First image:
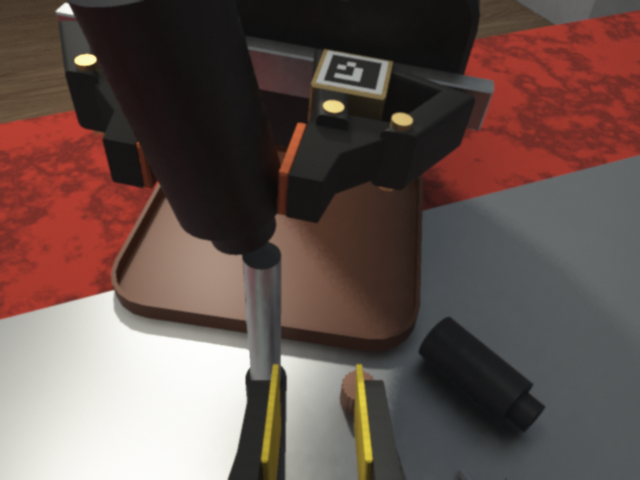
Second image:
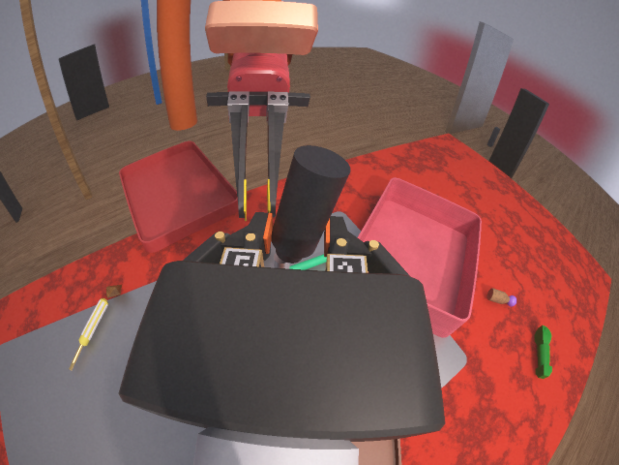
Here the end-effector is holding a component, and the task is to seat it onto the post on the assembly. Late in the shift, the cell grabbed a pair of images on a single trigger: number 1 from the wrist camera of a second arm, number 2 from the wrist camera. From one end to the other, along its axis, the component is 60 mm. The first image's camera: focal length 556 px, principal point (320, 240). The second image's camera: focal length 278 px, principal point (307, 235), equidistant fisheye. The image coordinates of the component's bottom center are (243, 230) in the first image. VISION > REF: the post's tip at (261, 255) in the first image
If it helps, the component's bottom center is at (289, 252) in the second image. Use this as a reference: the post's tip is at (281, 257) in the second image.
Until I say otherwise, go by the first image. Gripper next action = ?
Tilt the component's upper end 13° right, pivoting on its bottom. Move the component 4 mm right and 2 mm toward the camera. Then push it straight on.
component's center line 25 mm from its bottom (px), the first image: (211, 146)
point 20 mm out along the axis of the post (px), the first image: (259, 191)
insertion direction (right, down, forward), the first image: [-0.05, 0.70, 0.71]
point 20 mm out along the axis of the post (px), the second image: (281, 234)
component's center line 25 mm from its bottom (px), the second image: (301, 220)
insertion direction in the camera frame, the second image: [-0.07, 0.66, 0.75]
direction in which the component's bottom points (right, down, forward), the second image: [-0.28, 0.68, 0.68]
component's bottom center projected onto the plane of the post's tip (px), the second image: (289, 259)
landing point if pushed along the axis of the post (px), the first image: (245, 249)
